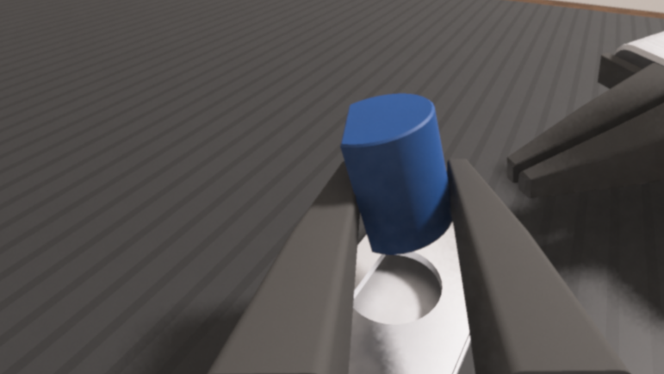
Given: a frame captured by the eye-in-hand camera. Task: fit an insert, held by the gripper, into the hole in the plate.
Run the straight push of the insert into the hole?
No. Tilt the insert's back end 13.7° right and 3.4° closer to the camera, pivoting on its bottom. Roll it 26.8° clockwise, as seen from its back end. Move the insert 3 mm left and 3 mm closer to the camera. Then slide it straight in.
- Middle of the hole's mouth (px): (393, 282)
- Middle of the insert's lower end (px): (402, 221)
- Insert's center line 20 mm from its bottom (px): (391, 177)
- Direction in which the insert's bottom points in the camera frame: [0.21, 0.86, 0.47]
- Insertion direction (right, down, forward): [-0.02, 0.84, 0.54]
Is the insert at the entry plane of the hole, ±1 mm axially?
No
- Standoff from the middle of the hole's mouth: 31 mm
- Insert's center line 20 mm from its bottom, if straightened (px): (404, 178)
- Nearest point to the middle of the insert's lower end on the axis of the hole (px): (395, 226)
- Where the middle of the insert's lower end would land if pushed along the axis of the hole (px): (399, 277)
